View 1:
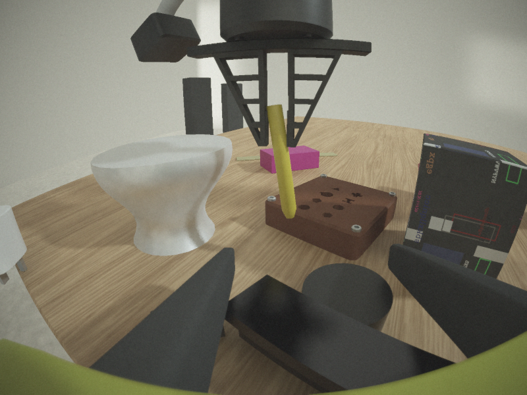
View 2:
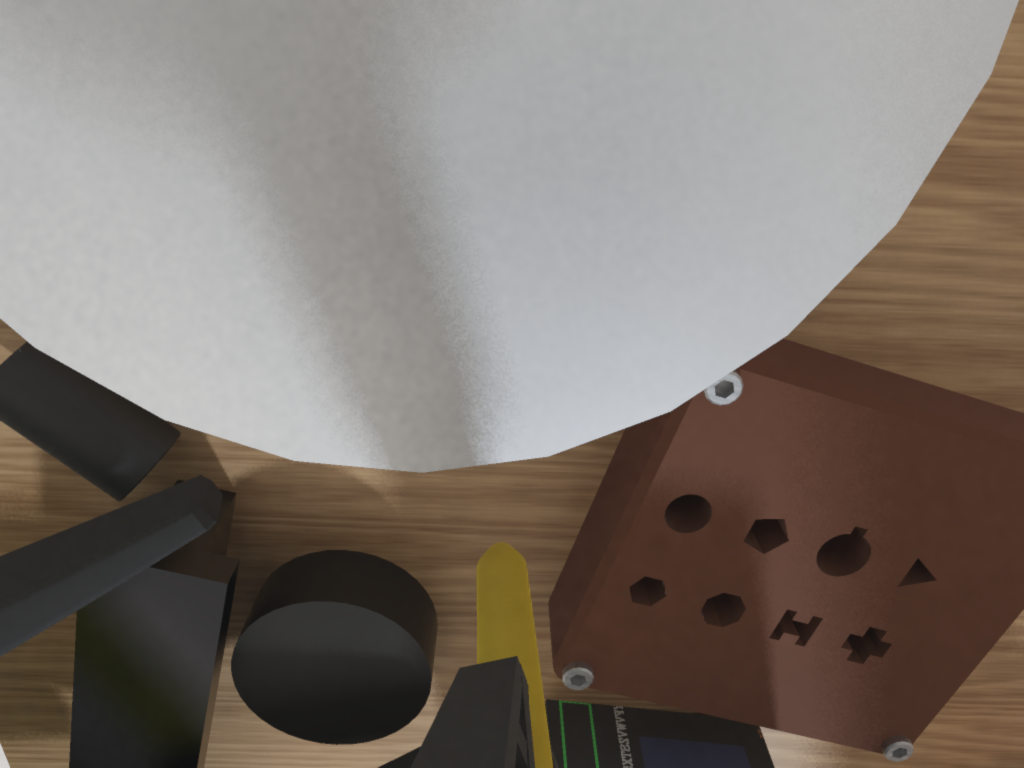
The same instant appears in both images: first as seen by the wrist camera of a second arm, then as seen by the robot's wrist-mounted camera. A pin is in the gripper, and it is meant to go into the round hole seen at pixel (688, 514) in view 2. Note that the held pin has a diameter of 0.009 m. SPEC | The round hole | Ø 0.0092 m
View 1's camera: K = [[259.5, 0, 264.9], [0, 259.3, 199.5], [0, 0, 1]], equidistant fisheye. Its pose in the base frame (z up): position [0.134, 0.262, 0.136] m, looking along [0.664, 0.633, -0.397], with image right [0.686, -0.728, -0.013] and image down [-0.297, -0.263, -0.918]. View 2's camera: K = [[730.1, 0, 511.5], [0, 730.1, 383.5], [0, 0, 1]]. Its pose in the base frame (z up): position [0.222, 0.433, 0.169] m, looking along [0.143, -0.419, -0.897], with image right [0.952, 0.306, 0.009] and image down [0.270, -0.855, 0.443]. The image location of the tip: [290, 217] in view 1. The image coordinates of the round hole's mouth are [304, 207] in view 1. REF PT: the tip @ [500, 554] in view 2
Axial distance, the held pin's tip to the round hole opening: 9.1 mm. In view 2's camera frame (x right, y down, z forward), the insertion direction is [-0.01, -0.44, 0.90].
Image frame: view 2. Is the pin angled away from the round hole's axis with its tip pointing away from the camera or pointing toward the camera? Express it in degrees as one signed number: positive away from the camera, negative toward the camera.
9
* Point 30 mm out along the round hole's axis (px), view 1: [305, 169]
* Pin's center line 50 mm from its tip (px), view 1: [278, 136]
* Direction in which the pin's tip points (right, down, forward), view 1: [0.15, 0.94, 0.29]
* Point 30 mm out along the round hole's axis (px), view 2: [731, 628]
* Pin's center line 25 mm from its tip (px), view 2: [506, 637]
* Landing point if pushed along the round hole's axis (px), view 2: [501, 524]
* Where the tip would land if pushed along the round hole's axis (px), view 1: [289, 229]
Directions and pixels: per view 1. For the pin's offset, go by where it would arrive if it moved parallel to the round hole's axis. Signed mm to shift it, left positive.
-9 mm
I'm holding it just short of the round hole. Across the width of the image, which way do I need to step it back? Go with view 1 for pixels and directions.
To the right.
